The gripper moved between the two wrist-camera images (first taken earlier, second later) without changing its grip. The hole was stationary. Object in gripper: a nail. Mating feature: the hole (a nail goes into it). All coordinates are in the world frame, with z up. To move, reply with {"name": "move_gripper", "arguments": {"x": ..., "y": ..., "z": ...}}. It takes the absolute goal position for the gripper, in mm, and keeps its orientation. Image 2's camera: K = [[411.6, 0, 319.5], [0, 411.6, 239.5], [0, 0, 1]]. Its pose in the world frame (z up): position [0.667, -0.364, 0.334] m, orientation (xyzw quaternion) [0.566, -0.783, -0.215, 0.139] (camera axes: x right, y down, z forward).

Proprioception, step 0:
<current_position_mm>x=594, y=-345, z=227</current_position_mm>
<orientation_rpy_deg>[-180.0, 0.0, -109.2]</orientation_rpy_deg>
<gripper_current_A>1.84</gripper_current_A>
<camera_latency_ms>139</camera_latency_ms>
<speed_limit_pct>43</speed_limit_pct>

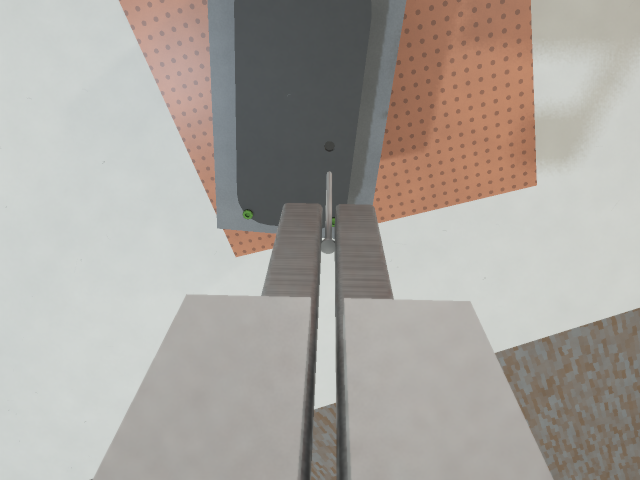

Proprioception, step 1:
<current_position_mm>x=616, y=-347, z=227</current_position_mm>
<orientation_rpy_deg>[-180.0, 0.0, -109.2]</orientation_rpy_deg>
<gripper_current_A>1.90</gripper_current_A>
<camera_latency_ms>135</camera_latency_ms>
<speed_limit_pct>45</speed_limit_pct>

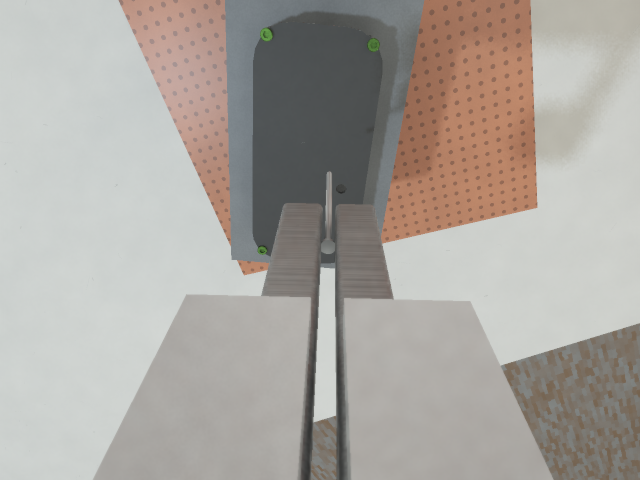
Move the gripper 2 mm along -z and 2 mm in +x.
{"name": "move_gripper", "arguments": {"x": 618, "y": -347, "z": 225}}

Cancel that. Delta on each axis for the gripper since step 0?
x=22, y=-2, z=0

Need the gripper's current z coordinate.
227
